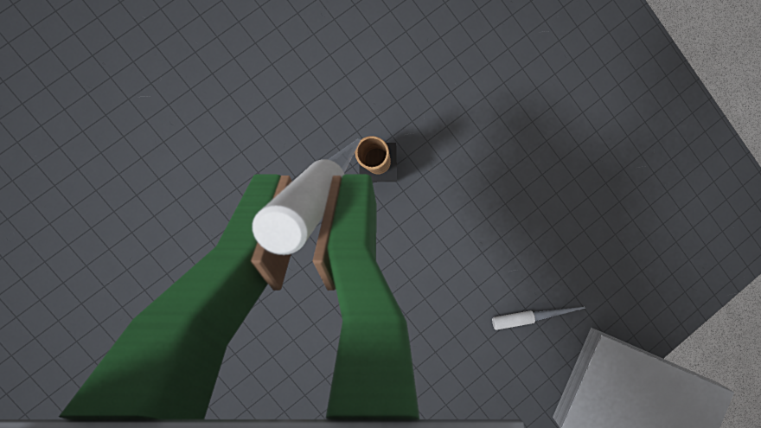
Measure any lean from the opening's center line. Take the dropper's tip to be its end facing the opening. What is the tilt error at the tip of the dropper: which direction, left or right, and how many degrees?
Right, 5°
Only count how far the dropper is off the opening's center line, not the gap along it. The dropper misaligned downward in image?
No
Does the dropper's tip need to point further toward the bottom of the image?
Yes
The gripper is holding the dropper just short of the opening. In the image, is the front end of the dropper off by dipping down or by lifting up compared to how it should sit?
up
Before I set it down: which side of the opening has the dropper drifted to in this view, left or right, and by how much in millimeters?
Left, 3 millimeters
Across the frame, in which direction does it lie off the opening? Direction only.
left
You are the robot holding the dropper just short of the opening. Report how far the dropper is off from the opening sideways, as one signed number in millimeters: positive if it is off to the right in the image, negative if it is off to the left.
-3 mm
